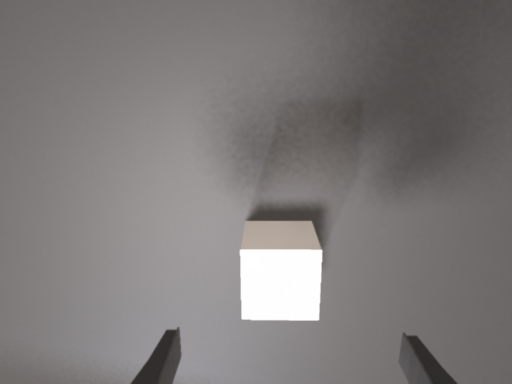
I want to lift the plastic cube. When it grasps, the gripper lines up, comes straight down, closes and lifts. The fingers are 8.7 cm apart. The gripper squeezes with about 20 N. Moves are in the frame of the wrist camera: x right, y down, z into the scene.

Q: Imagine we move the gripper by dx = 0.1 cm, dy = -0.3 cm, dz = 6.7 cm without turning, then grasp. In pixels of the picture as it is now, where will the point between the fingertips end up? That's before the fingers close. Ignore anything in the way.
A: (279, 289)

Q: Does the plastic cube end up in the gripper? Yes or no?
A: No

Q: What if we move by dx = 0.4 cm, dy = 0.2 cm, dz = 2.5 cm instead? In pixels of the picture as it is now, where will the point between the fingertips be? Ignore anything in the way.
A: (292, 326)

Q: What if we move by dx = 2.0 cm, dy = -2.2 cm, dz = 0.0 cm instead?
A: (339, 288)

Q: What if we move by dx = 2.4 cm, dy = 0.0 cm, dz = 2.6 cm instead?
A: (335, 320)

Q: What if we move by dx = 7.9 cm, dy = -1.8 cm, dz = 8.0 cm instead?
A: (401, 260)

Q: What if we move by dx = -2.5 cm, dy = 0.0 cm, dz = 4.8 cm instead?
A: (234, 304)

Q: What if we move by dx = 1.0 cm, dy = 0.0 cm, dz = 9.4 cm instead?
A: (290, 282)

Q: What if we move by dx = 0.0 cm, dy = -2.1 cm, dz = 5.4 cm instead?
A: (279, 262)

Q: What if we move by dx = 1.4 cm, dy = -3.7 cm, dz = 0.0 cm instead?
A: (325, 250)
